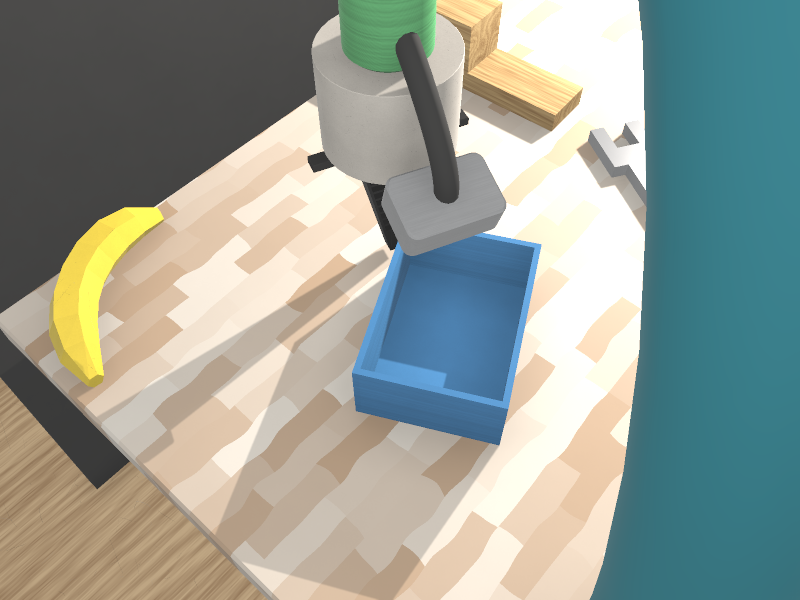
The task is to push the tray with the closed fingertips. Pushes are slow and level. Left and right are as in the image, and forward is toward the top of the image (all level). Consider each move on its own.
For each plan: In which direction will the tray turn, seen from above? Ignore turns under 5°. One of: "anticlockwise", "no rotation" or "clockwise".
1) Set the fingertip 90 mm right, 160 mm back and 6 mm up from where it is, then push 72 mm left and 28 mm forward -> clockwise
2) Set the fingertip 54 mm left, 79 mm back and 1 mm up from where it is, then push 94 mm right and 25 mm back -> anticlockwise
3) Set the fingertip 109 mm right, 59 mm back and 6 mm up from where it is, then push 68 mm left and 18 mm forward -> anticlockwise
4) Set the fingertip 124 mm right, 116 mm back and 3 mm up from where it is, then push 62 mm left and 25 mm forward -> no rotation
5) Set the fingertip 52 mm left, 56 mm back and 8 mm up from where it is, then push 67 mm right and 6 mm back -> clockwise
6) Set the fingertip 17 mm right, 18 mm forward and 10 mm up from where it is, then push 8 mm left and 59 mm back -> anticlockwise
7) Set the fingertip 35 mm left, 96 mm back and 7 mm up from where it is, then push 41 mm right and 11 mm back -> anticlockwise
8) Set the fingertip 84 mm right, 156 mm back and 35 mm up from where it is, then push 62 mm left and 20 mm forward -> clockwise
